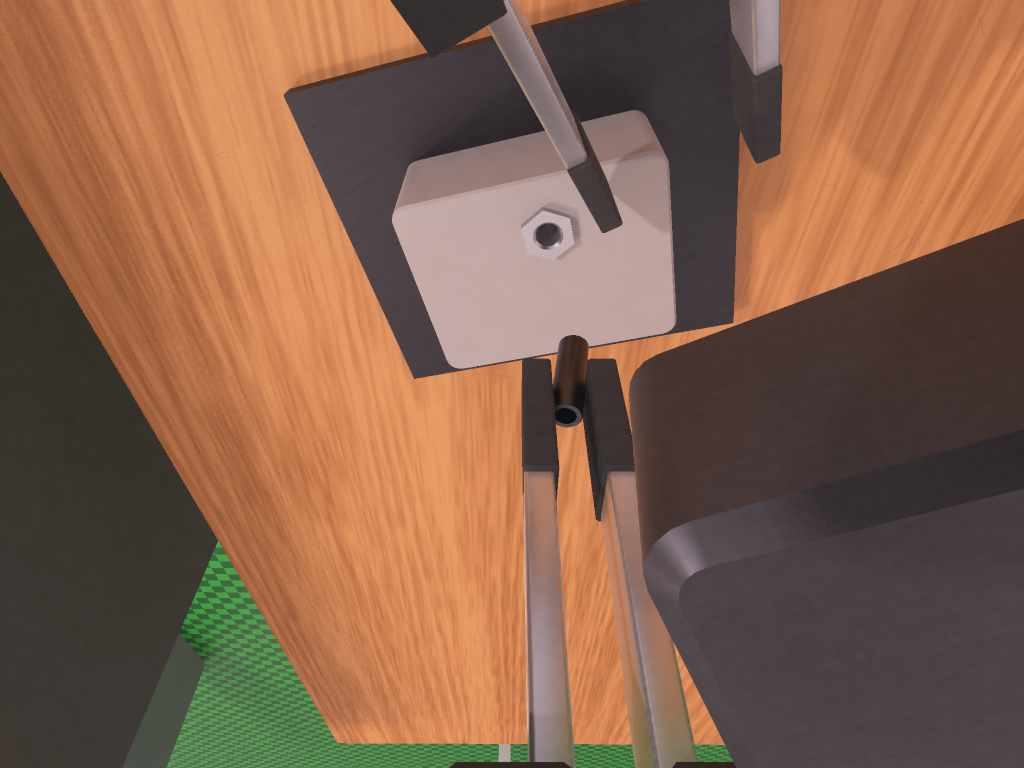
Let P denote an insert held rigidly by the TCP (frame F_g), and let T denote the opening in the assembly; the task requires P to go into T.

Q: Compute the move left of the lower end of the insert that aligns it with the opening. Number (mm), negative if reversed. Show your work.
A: Tip at (573, 347), opening at (548, 236)
Gap along the axis ≈ 64.2 mm
Pushed straight in, it lands at (560, 236)
Its miss has a component of 11.9 px right
Scale that way ≈ 2.74 px/mm
Offset = 11.9 / 2.74 = 4.3 mm
Answer: 4.3
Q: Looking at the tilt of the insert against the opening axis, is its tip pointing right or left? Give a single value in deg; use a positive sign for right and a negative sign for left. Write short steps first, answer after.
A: Tip at (573, 347)
20 mm back along its center line: (568, 394)
If it were straight, that would be at (579, 395)
The difference has a component of 11.5 px left
At about 3.85 px/mm, that's 11.5 / 3.85 = 3.0 mm
Its rear end leans asin(3.0 / 20) = 9° that way, so its tip points right
Answer: 9
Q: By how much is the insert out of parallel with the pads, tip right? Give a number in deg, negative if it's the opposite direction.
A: 9
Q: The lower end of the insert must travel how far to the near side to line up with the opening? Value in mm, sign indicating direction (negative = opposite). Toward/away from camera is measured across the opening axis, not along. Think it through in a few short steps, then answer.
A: Tip at (573, 347), opening at (548, 236)
Gap along the axis ≈ 64.2 mm
Pushed straight in, it lands at (560, 236)
Its miss has a component of 2.2 px to the far side
Scale that way ≈ 2.46 px/mm
Offset = 2.2 / 2.46 = 0.9 mm
Answer: 0.9
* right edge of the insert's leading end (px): (588, 346)
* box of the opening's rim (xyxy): [535, 224, 560, 247]
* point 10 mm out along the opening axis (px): (549, 250)
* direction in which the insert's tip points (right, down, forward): [0.15, -0.67, 0.73]
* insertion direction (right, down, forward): [0.00, -0.68, 0.74]
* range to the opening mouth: 22.1 cm
